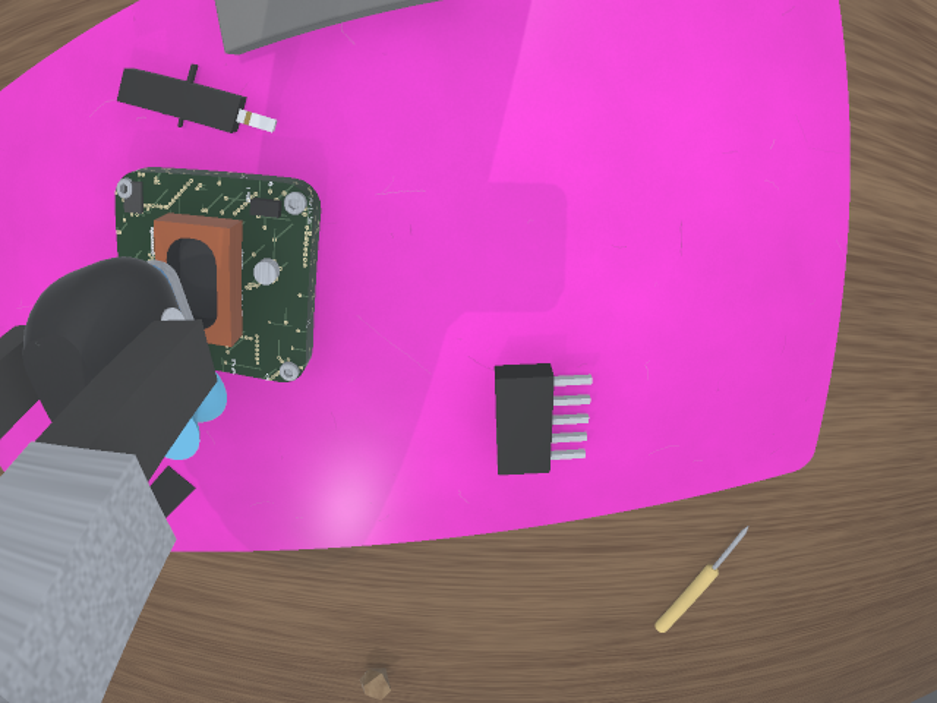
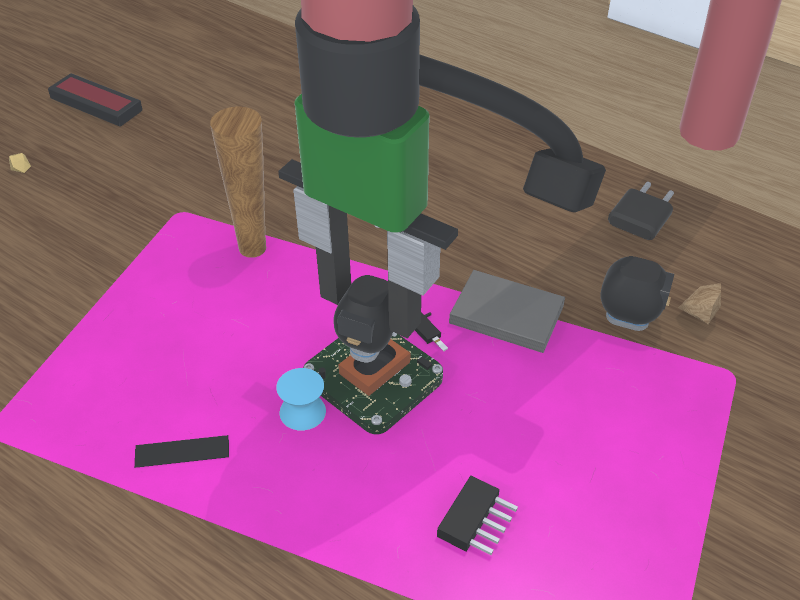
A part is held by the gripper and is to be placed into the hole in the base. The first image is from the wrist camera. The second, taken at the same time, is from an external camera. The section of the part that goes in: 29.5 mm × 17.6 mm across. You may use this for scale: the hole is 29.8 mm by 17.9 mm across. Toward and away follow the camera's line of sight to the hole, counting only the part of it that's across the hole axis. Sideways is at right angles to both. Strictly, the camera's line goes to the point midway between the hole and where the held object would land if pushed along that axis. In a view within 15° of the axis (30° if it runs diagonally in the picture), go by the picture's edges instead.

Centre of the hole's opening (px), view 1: (191, 285)
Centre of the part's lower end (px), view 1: (165, 307)
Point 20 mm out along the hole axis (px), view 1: (159, 311)
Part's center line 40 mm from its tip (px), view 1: (84, 373)
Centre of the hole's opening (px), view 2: (374, 358)
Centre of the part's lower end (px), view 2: (368, 345)
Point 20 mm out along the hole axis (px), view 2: (374, 337)
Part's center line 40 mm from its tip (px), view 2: (369, 300)
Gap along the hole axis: 12.2 mm
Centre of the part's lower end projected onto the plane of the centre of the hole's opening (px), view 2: (368, 358)
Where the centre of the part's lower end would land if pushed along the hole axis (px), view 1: (184, 291)

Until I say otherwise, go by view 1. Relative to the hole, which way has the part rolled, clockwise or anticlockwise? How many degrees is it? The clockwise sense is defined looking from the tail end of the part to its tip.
Anticlockwise, 21°

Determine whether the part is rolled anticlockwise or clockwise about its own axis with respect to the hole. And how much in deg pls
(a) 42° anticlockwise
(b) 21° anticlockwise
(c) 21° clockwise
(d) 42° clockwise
b

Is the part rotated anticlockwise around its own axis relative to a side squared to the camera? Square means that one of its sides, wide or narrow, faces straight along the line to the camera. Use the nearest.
No

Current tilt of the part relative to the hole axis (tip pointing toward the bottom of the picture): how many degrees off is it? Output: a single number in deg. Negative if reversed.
1

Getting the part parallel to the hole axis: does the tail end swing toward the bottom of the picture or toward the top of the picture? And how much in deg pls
Down, 1°

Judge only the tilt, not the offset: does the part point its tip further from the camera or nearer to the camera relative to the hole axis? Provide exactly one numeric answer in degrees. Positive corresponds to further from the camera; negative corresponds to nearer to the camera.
1

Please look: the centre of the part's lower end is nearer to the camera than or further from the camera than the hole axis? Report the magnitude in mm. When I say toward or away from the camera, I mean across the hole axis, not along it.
Further, 3.8 mm

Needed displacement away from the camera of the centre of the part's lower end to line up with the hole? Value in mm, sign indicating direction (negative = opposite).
-3.8

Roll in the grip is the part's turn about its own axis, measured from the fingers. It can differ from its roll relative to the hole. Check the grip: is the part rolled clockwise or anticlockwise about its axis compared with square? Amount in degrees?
Anticlockwise, 10°
